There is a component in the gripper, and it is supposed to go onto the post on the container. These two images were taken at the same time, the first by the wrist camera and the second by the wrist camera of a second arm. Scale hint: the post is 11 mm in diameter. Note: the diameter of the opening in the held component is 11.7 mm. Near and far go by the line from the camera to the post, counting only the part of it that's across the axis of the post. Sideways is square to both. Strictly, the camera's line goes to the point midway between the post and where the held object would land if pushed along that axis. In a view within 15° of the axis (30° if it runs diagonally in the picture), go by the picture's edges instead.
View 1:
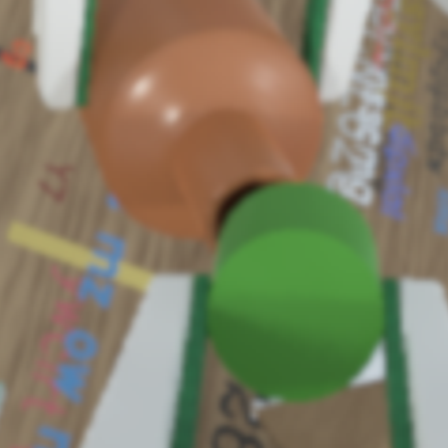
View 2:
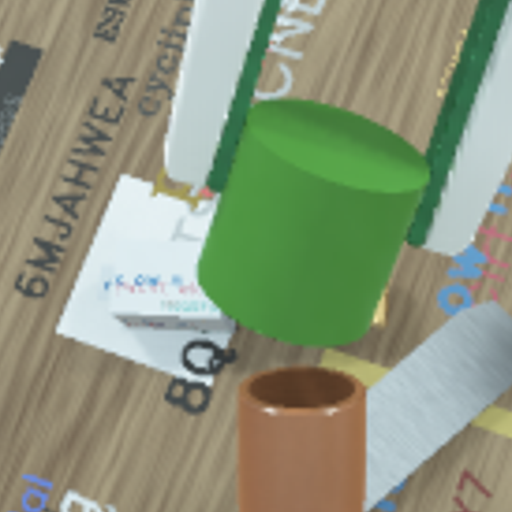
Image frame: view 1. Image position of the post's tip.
[257, 220]
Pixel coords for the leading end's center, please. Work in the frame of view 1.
[296, 259]
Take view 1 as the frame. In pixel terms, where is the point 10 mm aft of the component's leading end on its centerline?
[295, 297]
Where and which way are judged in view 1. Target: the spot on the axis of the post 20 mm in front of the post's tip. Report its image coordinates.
[317, 333]
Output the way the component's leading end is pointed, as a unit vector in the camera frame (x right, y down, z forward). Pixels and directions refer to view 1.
[0.01, -0.11, 0.99]
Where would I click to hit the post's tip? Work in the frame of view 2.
[301, 388]
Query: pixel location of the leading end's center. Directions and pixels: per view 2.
[283, 296]
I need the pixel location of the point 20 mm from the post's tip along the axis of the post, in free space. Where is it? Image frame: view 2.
[301, 157]
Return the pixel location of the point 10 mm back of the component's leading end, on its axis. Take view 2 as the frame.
[321, 192]
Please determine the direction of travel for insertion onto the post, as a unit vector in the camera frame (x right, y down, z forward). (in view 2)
[0.00, 0.95, 0.31]
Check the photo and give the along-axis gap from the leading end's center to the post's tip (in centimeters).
0.83
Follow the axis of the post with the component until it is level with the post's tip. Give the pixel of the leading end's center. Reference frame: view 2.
[283, 389]
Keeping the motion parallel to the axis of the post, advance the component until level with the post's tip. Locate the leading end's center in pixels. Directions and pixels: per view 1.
[272, 216]
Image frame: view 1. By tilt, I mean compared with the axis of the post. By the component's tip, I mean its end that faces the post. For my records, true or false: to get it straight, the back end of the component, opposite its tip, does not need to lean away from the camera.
False
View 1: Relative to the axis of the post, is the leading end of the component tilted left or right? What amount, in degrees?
10 degrees right
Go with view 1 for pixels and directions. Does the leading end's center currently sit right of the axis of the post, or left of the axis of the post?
right
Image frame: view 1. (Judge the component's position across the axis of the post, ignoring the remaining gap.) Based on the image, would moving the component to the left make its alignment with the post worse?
No
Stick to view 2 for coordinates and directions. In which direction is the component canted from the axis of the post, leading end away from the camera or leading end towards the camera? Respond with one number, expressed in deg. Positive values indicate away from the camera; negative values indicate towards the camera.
11
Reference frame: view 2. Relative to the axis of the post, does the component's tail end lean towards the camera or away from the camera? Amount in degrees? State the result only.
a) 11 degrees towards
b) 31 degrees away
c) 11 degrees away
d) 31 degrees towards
a
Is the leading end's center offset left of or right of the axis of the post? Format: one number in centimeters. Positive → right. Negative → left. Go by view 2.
-0.15
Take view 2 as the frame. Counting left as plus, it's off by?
1.5 mm
